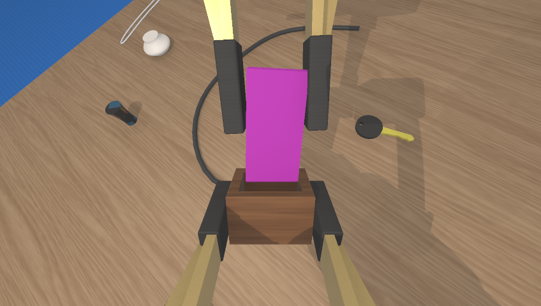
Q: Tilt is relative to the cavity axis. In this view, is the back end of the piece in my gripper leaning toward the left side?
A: No

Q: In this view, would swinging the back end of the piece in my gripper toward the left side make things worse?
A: No

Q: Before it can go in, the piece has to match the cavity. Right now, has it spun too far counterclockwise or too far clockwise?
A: counterclockwise

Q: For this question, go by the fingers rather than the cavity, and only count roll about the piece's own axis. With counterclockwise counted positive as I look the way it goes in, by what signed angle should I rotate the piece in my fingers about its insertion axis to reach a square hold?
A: -5°

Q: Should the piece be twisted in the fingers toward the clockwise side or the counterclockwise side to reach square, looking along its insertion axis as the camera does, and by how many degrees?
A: the clockwise side, 5 degrees

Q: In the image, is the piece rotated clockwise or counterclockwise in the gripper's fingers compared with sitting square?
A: counterclockwise

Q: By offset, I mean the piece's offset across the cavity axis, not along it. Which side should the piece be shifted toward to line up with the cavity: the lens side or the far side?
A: the far side

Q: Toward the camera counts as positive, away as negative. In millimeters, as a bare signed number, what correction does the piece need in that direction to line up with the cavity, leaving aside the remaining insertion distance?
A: -3.4
